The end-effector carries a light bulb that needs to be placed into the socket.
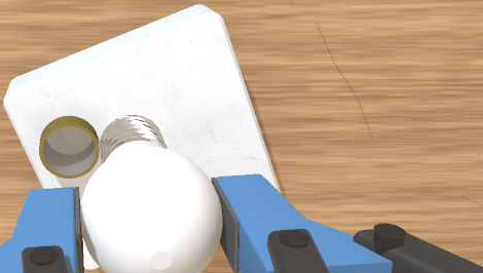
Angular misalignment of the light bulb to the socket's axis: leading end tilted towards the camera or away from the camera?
towards
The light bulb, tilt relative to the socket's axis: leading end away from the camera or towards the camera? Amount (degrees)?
towards, 2 degrees
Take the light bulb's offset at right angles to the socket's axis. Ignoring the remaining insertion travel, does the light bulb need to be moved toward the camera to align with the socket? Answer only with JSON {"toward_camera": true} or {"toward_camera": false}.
{"toward_camera": false}
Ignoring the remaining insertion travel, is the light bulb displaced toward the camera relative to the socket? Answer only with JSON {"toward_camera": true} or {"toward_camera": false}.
{"toward_camera": true}
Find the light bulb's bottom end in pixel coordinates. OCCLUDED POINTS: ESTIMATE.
(130, 142)
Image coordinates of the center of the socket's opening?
(69, 151)
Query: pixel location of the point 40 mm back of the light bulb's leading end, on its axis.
(153, 230)
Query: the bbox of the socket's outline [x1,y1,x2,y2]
[42, 126, 95, 175]
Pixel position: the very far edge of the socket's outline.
(72, 175)
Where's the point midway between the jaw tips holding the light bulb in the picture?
(145, 205)
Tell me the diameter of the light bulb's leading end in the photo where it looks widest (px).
58 px
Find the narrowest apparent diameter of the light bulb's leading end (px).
52 px
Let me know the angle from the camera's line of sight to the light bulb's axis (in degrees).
26 degrees
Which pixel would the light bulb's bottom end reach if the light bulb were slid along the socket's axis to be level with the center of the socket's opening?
(119, 101)
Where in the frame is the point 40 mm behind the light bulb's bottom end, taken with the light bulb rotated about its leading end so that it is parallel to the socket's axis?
(153, 224)
